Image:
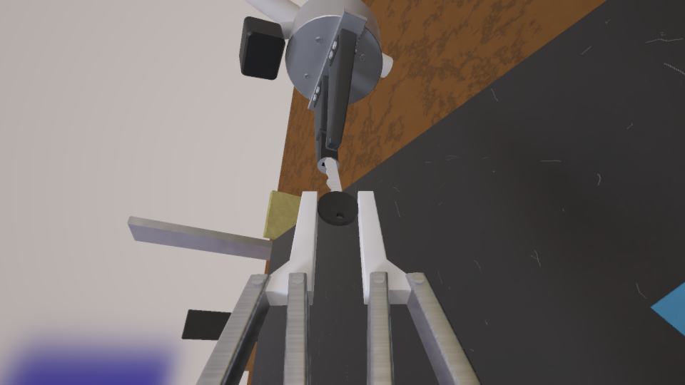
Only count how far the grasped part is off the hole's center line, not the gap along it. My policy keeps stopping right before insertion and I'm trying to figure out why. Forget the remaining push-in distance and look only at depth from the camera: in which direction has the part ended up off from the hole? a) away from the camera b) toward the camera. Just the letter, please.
b

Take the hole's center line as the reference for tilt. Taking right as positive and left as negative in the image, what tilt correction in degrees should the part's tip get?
6°

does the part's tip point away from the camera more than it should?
no

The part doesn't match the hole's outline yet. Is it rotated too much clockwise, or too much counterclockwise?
It's rotated too much counterclockwise.

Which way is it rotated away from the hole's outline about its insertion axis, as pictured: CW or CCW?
CCW
